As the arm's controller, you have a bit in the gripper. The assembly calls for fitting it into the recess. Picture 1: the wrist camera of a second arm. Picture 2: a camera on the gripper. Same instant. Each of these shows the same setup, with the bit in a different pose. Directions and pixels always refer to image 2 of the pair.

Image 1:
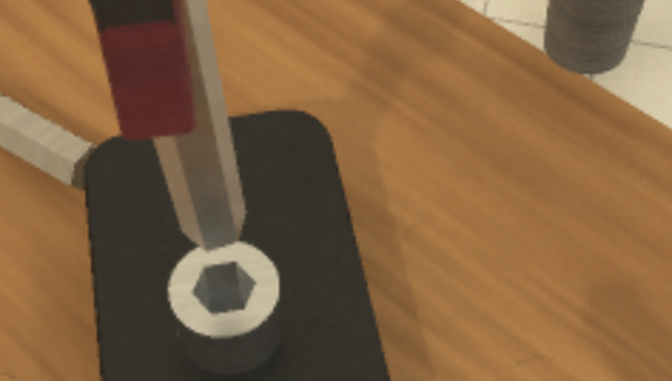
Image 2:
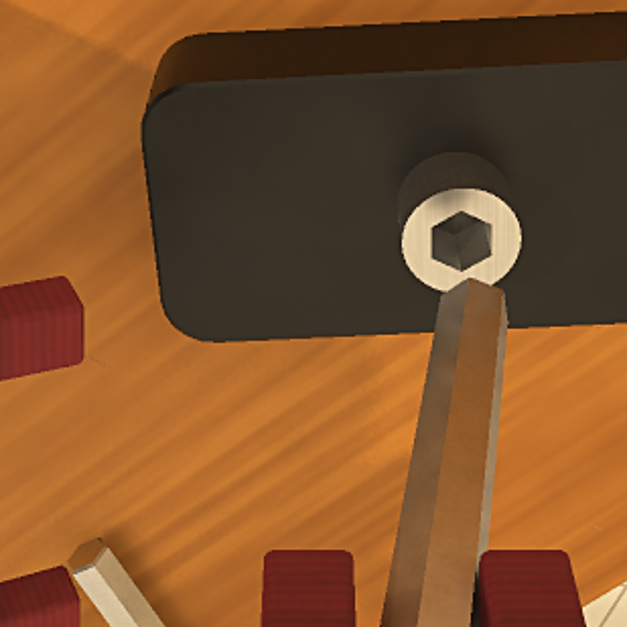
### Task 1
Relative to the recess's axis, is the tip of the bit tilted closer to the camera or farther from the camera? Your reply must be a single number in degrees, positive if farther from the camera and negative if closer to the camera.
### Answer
+4
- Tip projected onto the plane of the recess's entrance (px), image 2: (461, 241)
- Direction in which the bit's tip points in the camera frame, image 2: [0.17, -0.40, 0.90]

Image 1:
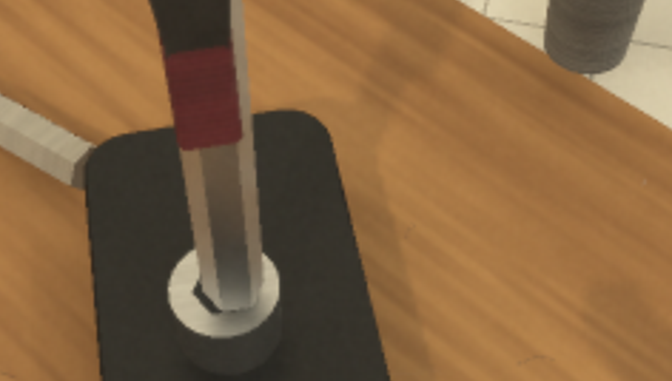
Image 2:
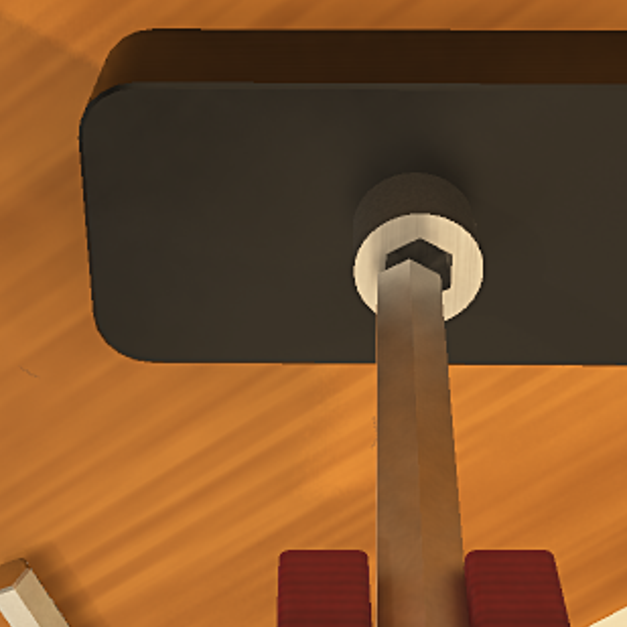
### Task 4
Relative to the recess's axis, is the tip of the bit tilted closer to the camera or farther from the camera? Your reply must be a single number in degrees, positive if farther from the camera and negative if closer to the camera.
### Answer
0
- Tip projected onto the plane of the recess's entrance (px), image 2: (407, 280)
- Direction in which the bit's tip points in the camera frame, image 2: [0.04, -0.44, 0.90]

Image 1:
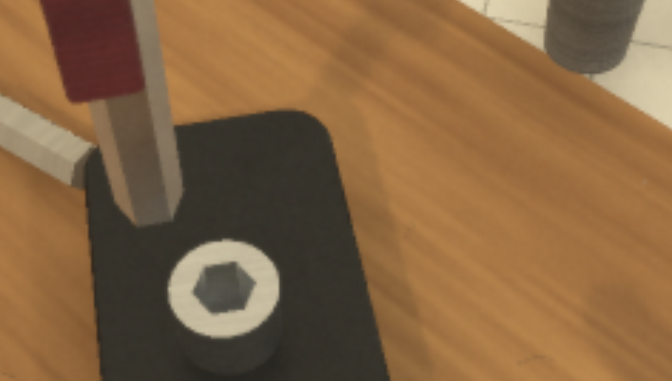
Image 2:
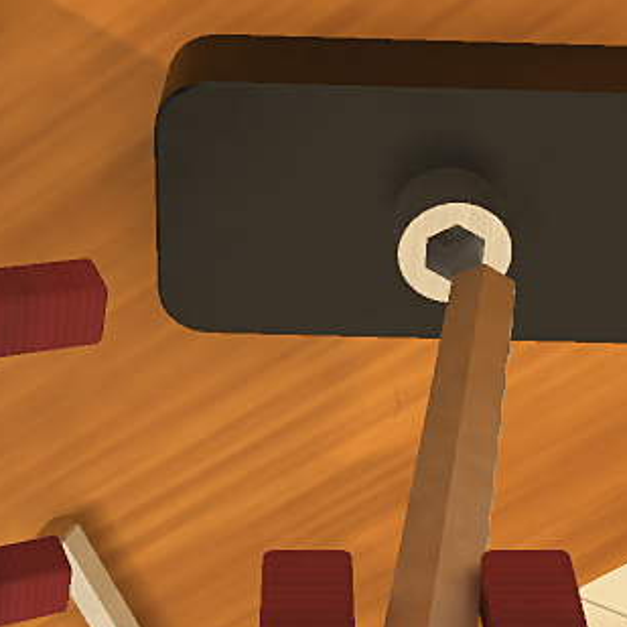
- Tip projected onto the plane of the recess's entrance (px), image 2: (463, 204)
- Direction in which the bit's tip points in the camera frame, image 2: [0.19, -0.43, 0.88]

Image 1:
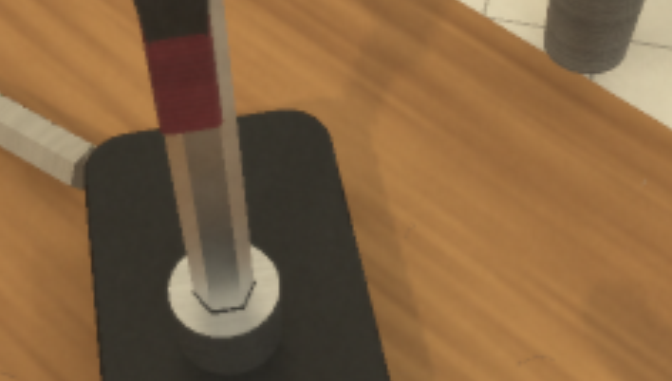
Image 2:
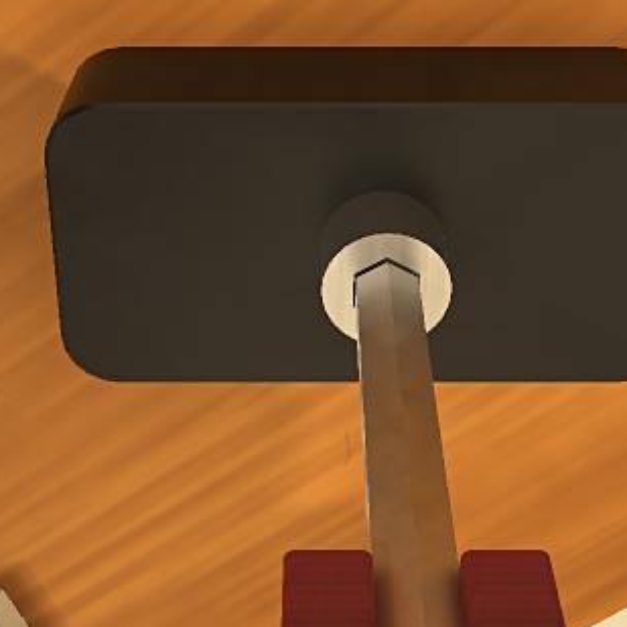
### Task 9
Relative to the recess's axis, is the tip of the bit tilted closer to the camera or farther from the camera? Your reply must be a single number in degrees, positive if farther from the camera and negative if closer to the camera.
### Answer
0
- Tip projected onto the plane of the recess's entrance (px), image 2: (386, 290)
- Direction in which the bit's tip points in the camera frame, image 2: [0.00, -0.43, 0.90]

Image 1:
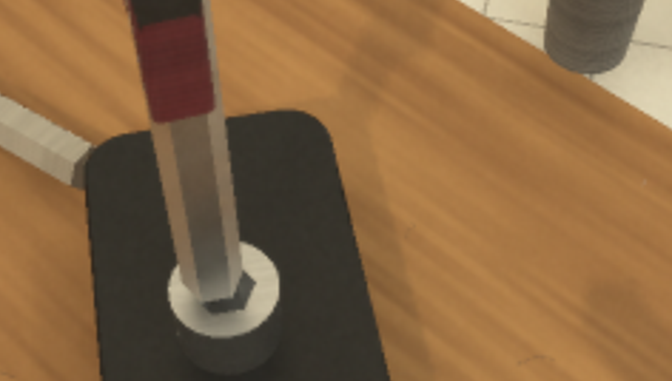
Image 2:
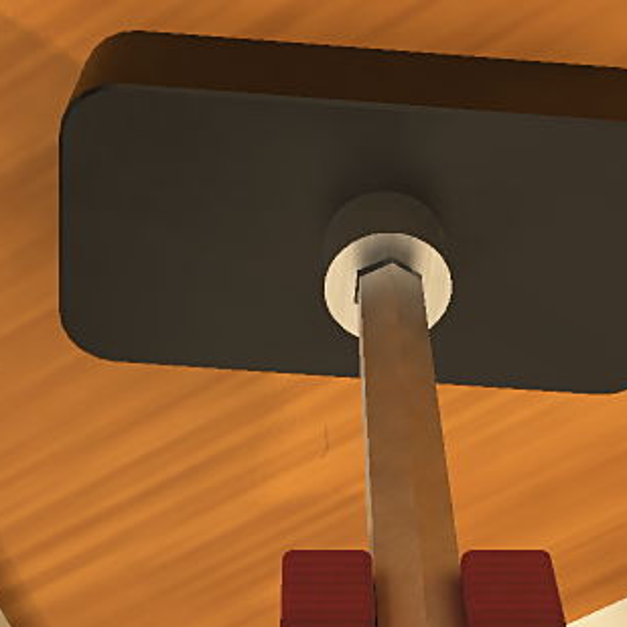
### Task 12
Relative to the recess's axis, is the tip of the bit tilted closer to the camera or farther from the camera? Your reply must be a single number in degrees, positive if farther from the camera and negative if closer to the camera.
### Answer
0
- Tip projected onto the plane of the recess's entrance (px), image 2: (388, 279)
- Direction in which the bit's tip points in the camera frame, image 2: [0.01, -0.43, 0.90]
